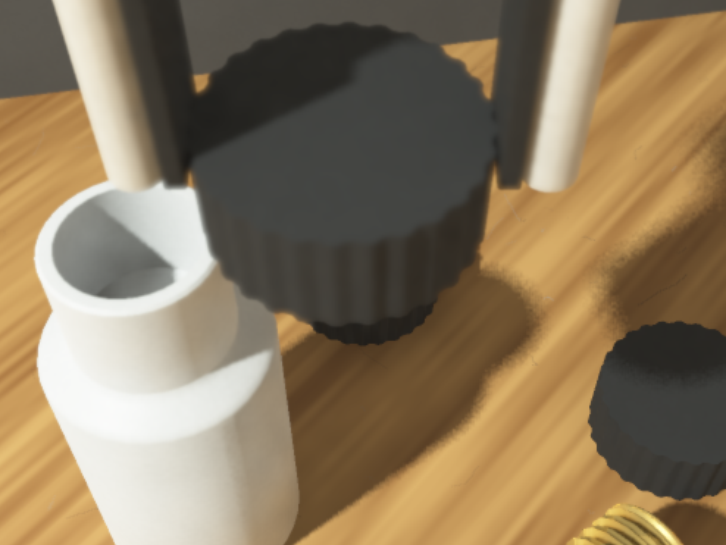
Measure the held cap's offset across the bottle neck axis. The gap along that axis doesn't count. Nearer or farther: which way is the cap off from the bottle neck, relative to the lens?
Nearer
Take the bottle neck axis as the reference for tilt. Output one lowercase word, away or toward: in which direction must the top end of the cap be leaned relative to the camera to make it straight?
away
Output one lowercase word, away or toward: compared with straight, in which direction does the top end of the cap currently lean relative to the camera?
toward
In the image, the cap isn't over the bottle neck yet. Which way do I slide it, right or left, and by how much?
Left, 23.4 mm
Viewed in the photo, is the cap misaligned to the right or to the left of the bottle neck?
Right
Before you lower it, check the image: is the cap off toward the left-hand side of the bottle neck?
No
